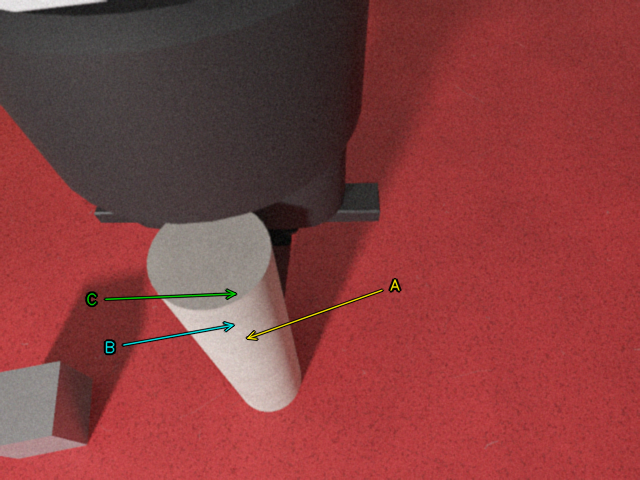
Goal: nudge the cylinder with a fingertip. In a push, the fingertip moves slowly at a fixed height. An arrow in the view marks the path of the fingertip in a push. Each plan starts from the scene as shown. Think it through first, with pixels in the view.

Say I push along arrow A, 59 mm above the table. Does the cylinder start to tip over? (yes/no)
Center of mass: (249, 336)
Path: (382, 290) to (247, 338)
The push is 59 mm up, and the edge of the base is 15 mm past the center of mass.
Tipping takes table friction over about 0.3, and most tables have more.
Answer: yes

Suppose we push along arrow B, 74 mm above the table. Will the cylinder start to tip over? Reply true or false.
Center of mass: (249, 336)
Path: (123, 345) to (232, 325)
The push is 74 mm up, and the edge of the base is 15 mm past the center of mass.
Tipping takes table friction over about 0.2, and most tables have more.
Answer: true
